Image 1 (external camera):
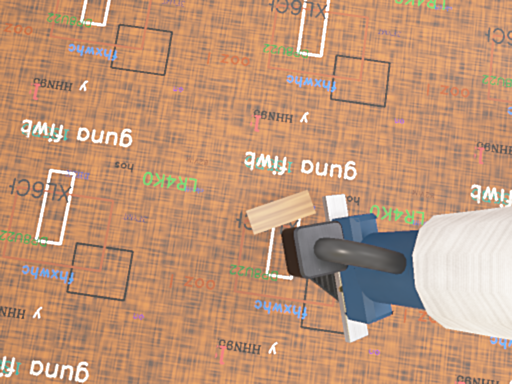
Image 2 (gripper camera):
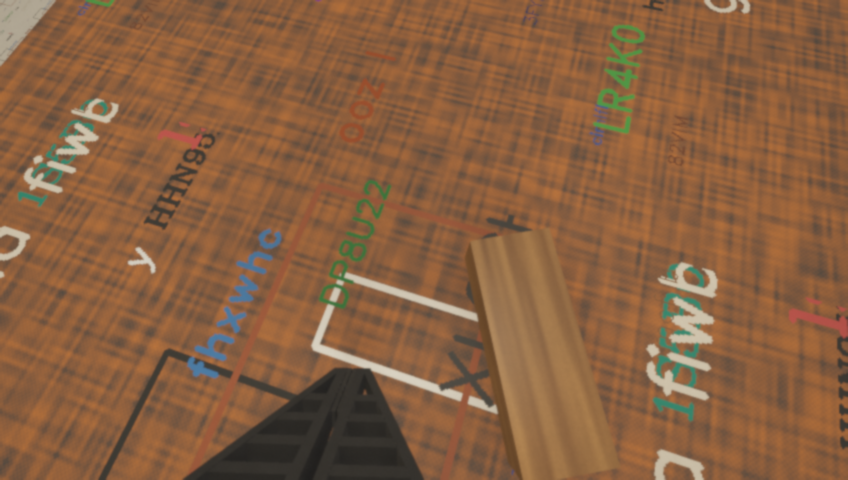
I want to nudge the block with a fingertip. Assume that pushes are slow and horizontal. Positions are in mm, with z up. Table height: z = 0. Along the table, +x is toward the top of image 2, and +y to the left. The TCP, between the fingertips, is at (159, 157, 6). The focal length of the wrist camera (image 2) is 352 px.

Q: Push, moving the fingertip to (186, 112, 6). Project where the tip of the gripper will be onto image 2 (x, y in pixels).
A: (496, 283)

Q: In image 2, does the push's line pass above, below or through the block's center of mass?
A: Above it

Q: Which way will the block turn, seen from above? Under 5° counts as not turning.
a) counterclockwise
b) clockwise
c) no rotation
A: b

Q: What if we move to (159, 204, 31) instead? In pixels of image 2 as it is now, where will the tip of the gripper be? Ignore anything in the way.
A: (131, 381)

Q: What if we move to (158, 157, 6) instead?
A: (352, 378)
